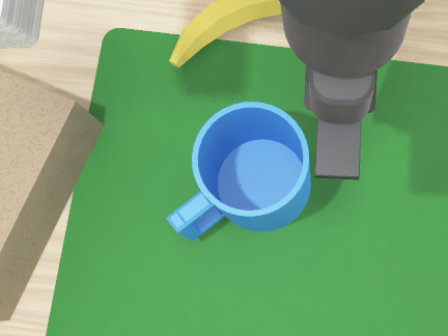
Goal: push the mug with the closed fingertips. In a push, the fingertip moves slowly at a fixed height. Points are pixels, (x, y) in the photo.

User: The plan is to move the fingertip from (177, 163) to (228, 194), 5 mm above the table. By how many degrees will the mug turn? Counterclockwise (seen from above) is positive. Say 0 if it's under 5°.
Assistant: 14
